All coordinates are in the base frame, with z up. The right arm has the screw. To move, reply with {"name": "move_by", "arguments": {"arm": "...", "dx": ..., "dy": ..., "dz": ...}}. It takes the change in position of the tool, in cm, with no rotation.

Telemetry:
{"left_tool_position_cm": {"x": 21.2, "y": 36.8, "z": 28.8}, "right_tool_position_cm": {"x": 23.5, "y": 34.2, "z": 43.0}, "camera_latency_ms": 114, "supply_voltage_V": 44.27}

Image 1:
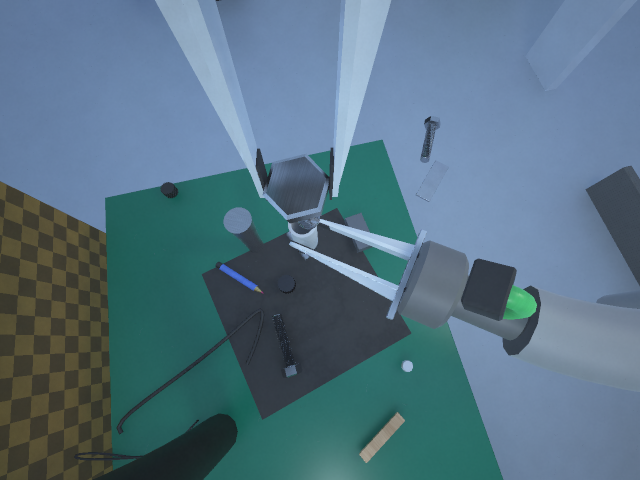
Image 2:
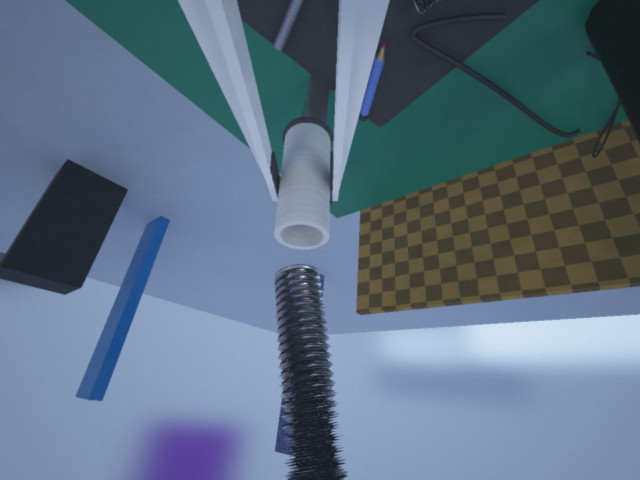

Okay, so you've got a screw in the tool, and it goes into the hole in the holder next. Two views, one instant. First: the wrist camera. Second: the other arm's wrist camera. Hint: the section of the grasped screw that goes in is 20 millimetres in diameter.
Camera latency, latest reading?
114 ms

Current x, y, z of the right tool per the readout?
{"x": 23.5, "y": 34.2, "z": 43.0}
